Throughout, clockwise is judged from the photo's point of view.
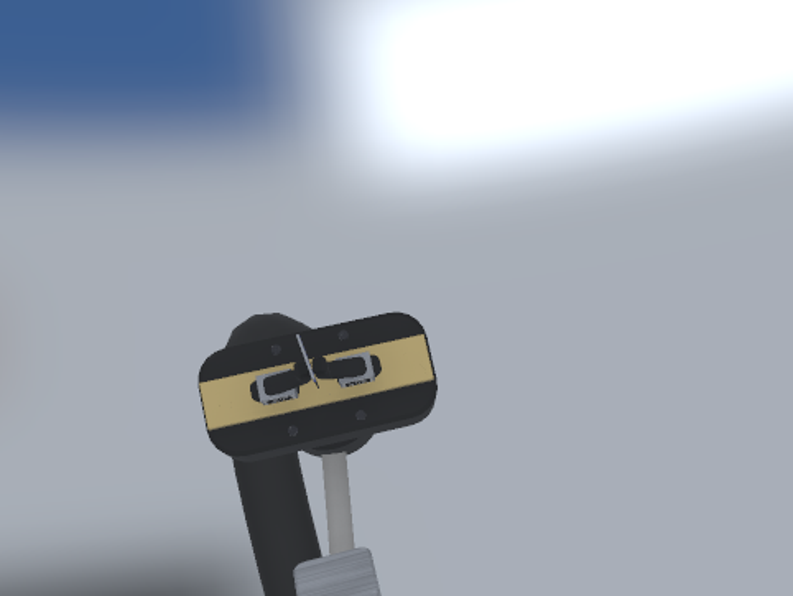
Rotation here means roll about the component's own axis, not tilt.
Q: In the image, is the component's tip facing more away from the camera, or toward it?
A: toward
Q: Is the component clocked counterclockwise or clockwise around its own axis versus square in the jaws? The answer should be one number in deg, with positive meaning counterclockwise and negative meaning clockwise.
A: 8.1
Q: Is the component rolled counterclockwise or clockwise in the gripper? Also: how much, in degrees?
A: 8.1° counterclockwise
